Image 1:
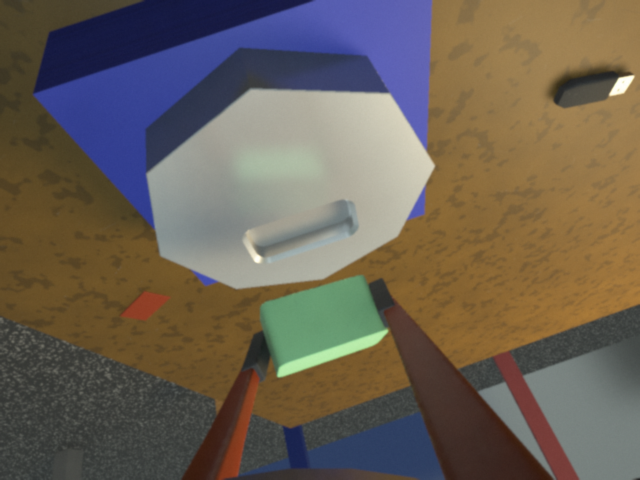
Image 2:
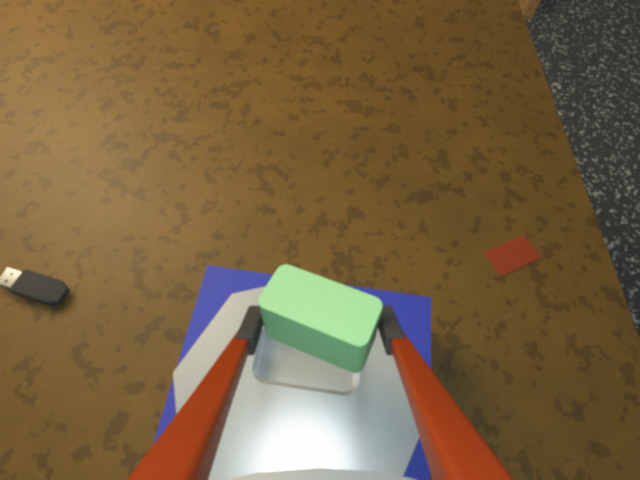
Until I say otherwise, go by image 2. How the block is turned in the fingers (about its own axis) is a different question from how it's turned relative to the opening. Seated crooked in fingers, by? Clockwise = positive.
+24°
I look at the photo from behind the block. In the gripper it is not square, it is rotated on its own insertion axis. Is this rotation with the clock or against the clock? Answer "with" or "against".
with
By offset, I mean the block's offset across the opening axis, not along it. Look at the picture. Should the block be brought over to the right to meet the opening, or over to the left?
left
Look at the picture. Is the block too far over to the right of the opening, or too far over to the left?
right
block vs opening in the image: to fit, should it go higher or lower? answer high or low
low
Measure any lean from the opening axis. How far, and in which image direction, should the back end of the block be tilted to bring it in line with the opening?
2° to the right
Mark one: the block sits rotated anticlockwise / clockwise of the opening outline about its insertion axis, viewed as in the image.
clockwise
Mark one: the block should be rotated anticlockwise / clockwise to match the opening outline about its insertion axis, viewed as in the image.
anticlockwise
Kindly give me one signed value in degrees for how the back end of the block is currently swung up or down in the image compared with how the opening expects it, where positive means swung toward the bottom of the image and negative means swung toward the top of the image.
-11°
